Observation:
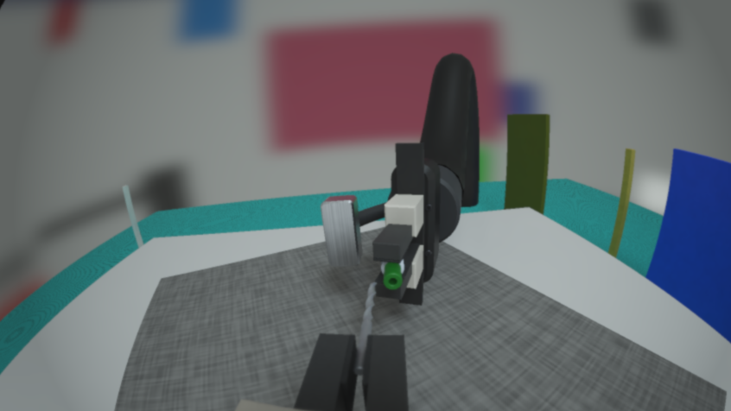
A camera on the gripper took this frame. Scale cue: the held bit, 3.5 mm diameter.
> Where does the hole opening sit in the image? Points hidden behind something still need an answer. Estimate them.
(392, 282)
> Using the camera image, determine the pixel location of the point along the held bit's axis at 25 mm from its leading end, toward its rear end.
(368, 317)
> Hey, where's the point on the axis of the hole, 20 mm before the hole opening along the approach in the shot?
(393, 305)
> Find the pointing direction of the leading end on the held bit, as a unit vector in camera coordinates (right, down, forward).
[0.04, -0.22, 0.97]
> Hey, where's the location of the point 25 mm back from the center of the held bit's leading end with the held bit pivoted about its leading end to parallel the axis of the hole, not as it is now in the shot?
(368, 318)
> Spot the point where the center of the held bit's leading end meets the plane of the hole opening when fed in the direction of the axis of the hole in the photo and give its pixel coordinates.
(374, 274)
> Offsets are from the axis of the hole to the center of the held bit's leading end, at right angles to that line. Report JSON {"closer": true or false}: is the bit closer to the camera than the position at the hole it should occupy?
{"closer": true}
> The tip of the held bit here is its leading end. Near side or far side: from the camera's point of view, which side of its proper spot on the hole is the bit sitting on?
Near side
